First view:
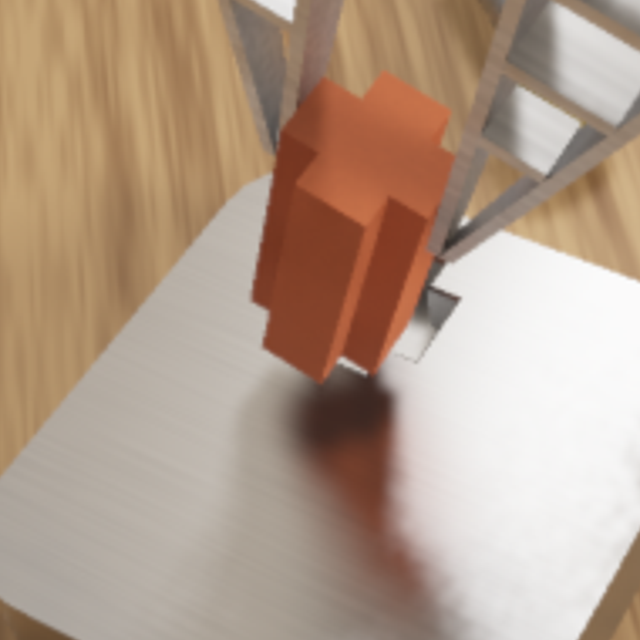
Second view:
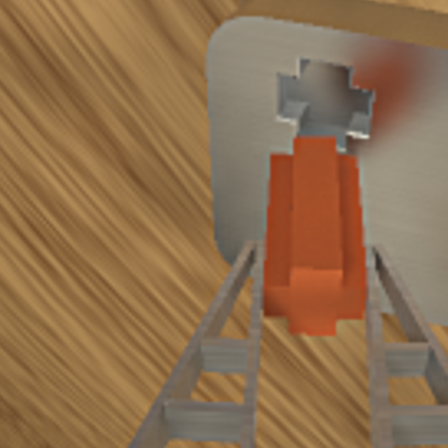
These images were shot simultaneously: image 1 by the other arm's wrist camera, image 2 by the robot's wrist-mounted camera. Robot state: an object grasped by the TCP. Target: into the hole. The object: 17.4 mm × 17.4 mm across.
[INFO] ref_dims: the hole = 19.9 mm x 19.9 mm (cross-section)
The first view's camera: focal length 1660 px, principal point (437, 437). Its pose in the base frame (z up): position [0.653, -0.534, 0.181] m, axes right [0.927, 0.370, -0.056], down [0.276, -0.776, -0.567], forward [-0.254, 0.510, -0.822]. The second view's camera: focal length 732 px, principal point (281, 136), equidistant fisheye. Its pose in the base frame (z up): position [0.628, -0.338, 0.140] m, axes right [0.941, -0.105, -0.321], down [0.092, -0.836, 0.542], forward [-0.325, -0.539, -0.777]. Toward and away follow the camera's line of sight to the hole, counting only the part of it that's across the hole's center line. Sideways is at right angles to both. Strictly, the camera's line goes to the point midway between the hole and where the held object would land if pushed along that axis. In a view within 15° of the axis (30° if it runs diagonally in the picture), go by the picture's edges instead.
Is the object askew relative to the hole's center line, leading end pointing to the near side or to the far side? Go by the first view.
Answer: far side
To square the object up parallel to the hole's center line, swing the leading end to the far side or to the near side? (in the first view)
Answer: near side
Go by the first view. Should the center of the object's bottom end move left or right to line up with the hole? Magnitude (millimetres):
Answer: right, 5.2 mm
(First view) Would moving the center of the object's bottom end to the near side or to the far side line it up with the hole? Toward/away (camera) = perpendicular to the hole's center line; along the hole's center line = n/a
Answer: far side
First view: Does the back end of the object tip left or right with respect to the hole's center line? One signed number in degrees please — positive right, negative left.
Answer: 12.4
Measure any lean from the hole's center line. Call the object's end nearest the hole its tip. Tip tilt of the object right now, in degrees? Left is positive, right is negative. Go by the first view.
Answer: +12.4°
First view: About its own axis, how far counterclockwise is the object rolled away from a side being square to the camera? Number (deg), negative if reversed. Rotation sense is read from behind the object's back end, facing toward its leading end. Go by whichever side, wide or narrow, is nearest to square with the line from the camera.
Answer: -18.2
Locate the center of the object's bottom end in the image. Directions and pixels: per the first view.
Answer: (329, 313)
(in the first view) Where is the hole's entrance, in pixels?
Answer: (369, 301)
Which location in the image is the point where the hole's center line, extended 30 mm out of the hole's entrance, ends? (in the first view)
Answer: (345, 133)
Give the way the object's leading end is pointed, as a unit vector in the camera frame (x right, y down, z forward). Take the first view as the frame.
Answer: [-0.19, 0.41, 0.89]
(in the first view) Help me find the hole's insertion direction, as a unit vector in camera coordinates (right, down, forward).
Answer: [0.06, 0.57, 0.82]
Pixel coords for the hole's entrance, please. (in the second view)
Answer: (322, 105)
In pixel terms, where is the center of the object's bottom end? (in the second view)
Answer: (313, 170)
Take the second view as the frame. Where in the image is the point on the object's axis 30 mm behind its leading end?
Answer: (314, 280)
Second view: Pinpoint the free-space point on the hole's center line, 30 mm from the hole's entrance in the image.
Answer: (275, 192)
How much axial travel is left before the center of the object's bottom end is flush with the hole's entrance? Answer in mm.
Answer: 9.2 mm
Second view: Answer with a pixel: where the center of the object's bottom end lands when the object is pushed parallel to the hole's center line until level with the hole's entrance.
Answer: (325, 145)
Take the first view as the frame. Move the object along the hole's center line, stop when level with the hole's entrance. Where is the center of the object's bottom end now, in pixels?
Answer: (337, 359)
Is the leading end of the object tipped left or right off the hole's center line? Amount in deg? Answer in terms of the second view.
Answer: left, 16.7°
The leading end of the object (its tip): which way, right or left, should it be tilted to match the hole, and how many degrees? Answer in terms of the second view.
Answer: Right, 16.7°
